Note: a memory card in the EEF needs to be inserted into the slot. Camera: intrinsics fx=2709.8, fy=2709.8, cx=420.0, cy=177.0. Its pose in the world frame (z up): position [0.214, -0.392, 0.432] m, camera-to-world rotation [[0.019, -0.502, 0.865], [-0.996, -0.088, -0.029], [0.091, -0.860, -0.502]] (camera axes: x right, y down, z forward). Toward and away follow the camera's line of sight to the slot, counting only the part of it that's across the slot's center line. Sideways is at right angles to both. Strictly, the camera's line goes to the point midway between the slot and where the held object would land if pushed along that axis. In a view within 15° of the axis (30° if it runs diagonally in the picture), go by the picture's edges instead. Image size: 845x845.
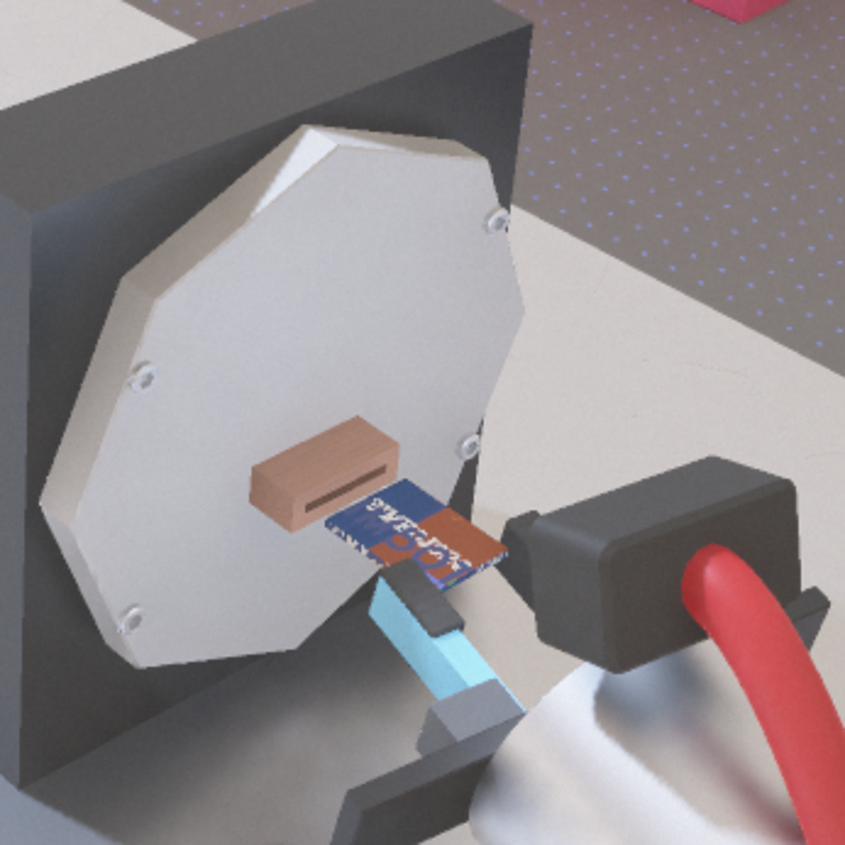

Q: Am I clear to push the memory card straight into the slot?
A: Yes. It's lined up and straight, so push it straight in.
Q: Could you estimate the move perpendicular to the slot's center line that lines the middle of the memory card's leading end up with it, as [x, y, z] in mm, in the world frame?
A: [0.1, -0.1, -0.1]
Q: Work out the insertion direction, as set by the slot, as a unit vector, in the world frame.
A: [0.70, 0.71, 0.00]
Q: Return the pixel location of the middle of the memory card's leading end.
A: (365, 501)
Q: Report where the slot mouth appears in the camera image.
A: (346, 488)
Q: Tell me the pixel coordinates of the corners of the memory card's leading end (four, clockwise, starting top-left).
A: (324, 518), (404, 477), (403, 485), (324, 526)
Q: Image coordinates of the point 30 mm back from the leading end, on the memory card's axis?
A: (462, 570)
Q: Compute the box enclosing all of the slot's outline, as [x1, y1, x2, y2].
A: [304, 463, 386, 513]
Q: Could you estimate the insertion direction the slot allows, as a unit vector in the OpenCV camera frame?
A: [-0.70, -0.41, 0.58]
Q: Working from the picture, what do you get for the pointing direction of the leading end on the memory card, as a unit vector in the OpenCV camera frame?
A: [-0.70, -0.41, 0.58]
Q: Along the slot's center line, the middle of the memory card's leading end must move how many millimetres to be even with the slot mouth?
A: 6.0 mm
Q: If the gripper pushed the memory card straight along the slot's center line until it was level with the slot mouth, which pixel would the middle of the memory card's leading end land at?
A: (346, 488)
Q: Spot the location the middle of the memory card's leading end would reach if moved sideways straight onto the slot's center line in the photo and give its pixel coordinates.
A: (365, 501)
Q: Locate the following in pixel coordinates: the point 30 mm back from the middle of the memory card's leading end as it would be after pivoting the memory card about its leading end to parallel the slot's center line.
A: (462, 570)
